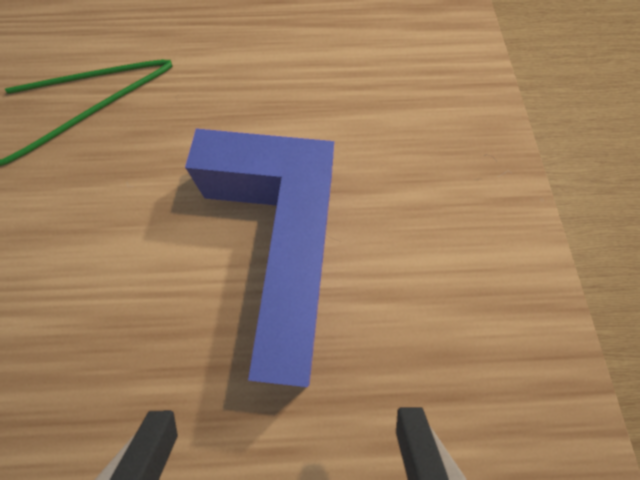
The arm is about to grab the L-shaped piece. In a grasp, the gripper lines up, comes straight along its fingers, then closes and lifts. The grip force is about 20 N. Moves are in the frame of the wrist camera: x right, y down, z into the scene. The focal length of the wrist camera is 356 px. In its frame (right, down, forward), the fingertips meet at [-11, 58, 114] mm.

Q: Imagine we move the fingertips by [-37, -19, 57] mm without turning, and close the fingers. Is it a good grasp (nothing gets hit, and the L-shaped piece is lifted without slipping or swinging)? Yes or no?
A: No

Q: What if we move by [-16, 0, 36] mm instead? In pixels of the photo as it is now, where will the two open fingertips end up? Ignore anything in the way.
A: [173, 379] and [341, 377]

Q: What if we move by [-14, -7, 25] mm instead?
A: [167, 371] and [346, 369]

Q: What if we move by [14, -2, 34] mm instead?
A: [243, 376] and [412, 374]

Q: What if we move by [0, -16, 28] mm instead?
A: [204, 346] and [381, 344]
